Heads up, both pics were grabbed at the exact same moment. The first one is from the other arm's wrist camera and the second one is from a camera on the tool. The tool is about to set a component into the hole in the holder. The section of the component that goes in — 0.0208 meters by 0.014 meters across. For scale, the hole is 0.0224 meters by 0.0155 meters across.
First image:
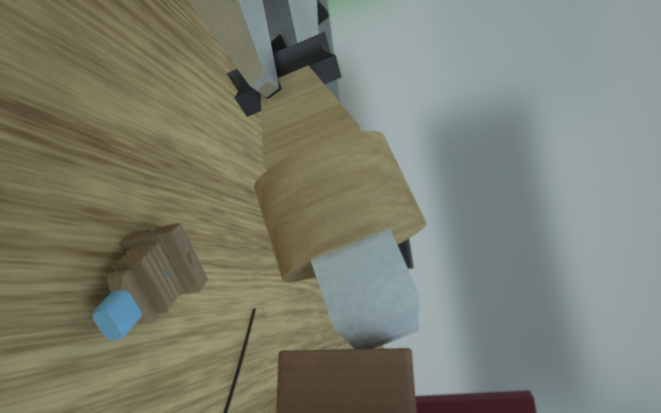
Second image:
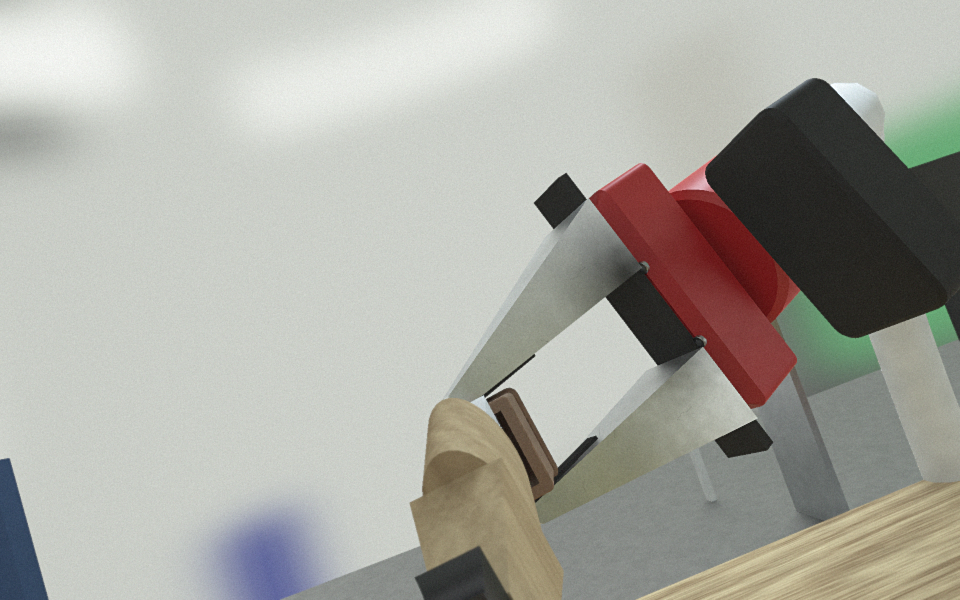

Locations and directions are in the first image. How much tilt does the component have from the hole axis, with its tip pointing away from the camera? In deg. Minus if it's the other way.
-2
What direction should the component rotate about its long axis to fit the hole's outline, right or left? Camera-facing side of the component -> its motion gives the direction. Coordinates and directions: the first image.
right
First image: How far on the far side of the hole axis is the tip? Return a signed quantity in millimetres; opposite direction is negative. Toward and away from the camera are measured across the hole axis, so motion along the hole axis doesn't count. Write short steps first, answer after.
Tip at (388,340), hole at (349,352)
Gap along the axis ≈ 2.6 mm
Pushed straight in, it lands at (389,352)
Its miss has a component of 0.1 px toward the camera
Scale that way ≈ 0.3 px/mm
Offset = 0.1 / 0.3 = 0.3 mm
Answer: -0.3
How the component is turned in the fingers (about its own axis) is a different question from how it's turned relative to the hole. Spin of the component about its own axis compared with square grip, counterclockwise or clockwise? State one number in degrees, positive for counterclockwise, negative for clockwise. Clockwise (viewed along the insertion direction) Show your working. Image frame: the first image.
Across its tip, its midline runs from (359,351) to (418,328)
Square in the fingers, that would run from (362,351) to (416,328)
So it's rolled about 21° counterclockwise
Answer: 21
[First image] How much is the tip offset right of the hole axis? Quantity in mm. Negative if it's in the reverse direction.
9.4
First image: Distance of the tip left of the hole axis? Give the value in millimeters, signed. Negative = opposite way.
-9.4
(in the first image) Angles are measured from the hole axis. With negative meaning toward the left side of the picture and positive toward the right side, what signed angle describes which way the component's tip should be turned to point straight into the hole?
-19°
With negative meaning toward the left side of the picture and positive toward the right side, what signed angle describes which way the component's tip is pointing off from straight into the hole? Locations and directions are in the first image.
+19°
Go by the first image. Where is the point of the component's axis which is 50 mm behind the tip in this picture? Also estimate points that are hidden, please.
(321,168)
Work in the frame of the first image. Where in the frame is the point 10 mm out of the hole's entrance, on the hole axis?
(348,309)
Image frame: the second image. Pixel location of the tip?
(477,431)
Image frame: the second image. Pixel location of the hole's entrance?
(495,459)
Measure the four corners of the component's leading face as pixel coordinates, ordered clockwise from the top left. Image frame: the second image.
(448,416), (481,400), (505,445), (473,461)
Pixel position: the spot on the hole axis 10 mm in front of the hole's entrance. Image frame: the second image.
(492,465)
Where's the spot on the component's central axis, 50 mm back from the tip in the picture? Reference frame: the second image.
(487,532)
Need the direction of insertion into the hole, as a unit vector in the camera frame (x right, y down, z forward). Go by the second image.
[0.10, 0.10, 0.99]
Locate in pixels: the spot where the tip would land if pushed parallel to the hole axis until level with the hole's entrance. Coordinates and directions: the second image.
(478,430)
